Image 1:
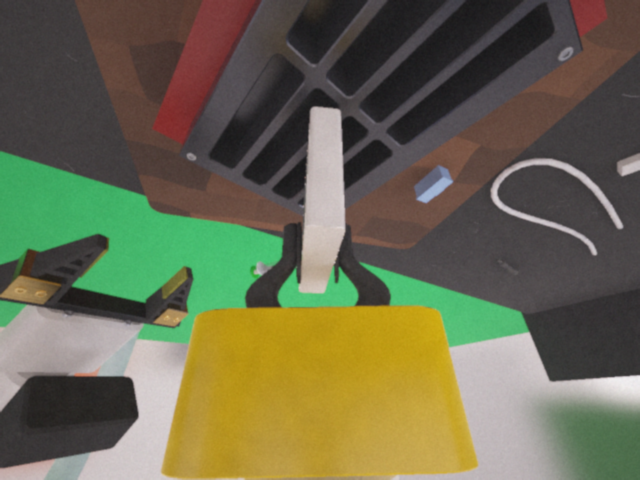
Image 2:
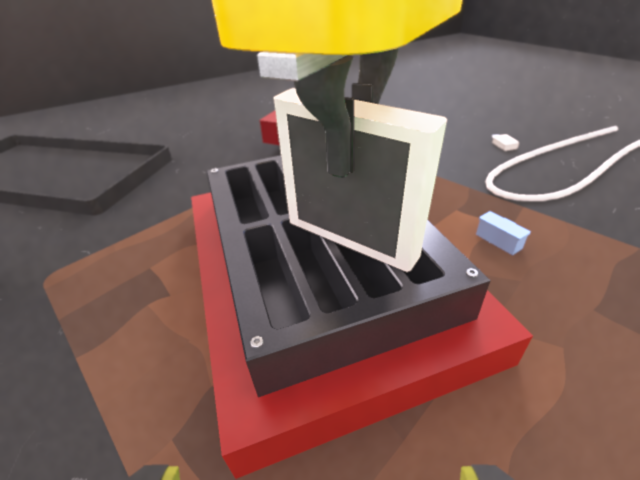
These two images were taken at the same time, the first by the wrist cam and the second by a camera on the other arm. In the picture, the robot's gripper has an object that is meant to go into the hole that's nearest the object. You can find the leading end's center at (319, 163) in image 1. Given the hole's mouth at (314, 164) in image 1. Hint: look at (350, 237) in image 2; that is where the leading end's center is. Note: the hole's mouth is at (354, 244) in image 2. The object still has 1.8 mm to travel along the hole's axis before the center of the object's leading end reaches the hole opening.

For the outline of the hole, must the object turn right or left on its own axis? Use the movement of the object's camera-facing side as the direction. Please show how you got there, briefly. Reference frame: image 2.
Across its leading end, its midline runs from (296, 215) to (415, 263)
Matched to the hole, that would run from (326, 200) to (382, 285)
So it's rolled about 36° right
Final answer: Left
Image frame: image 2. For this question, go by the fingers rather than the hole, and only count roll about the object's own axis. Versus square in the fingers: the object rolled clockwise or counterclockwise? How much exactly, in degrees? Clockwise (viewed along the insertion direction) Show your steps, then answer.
Across its leading end, its midline runs from (296, 215) to (415, 263)
Square in the fingers, that would run from (293, 218) to (418, 258)
So it's rolled about 6° clockwise
Final answer: Clockwise, 6 degrees
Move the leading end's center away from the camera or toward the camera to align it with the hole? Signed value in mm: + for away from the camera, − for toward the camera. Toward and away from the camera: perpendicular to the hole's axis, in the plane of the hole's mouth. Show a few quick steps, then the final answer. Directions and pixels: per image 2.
Image 2: leading end at (350, 237), hole at (354, 244)
Image 1: leading end at (319, 163), hole at (314, 164)
Let g be the gap along the axis, d the offset away from image 2's camera, and s the offset to the right in image 2
s ≈ -1.6 mm
In image 2 it looks 3.7 mm out along the axis: 0.77 g + 0.64 d = 3.7
In image 1 it looks 2.5 mm across the axis (right is positive): 0.9 d + 0.44 s = 2.5
Solving: g = 1.8 mm, d = 3.6 mm
Final answer: -3.6
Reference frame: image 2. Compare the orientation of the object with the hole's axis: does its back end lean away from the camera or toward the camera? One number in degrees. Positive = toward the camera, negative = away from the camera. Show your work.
Leading end at (350, 237)
30 mm back along its center line: (351, 185)
If it were straight, that would be at (350, 183)
The difference has a component of 1.5 px toward the camera
At about 1.15 px/mm, that's 1.5 / 1.15 = 1.3 mm
Its back end leans asin(1.3 / 30) = 2° that way, so its leading end points away from the camera
Final answer: 2
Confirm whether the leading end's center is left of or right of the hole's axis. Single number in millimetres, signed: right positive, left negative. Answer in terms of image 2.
-1.6
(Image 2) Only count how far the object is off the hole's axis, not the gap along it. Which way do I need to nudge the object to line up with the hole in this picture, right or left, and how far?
Right, 1.6 mm
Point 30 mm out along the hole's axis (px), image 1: (315, 205)
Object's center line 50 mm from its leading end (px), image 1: (317, 239)
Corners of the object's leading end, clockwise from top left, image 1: (311, 106), (341, 109), (324, 201), (304, 199)
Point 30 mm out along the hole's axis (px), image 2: (354, 191)
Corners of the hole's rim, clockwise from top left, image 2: (316, 211), (341, 205), (404, 288), (370, 298)
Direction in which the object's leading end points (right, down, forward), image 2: [0.05, 0.75, 0.66]
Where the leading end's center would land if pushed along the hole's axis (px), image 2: (350, 240)
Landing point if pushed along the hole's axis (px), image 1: (319, 160)
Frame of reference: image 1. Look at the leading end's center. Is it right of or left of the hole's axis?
Right
